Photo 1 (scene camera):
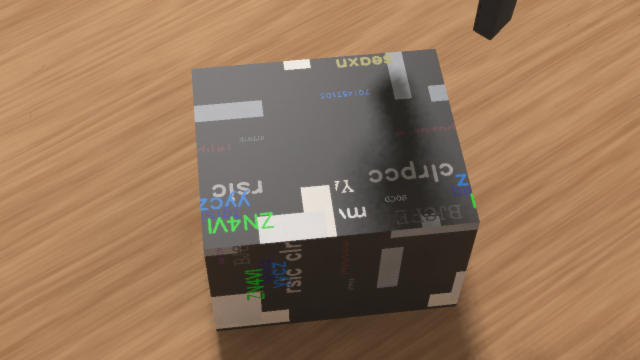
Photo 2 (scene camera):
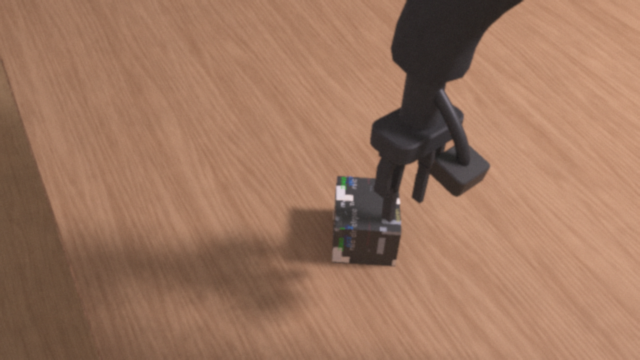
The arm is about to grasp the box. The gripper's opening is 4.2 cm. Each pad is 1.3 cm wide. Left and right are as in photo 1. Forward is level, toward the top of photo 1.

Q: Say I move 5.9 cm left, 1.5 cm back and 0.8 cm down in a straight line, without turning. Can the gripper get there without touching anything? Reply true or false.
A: true
